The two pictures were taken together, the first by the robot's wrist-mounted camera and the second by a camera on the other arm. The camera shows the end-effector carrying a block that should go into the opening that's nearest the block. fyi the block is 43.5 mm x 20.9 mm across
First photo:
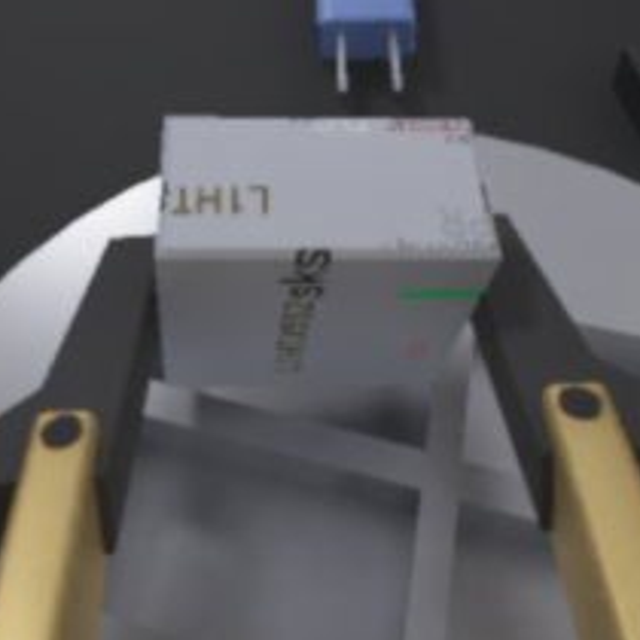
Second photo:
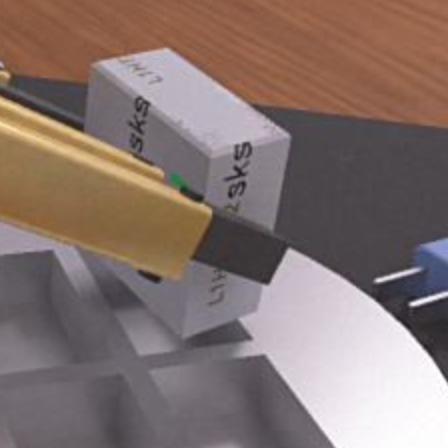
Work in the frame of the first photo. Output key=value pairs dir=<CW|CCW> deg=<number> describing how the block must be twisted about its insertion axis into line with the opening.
dir=CW deg=17

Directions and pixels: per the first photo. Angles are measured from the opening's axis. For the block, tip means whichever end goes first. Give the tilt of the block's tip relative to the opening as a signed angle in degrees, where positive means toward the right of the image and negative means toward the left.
-7°

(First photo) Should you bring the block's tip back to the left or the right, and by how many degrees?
The right, 7°

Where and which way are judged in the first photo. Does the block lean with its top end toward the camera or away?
toward
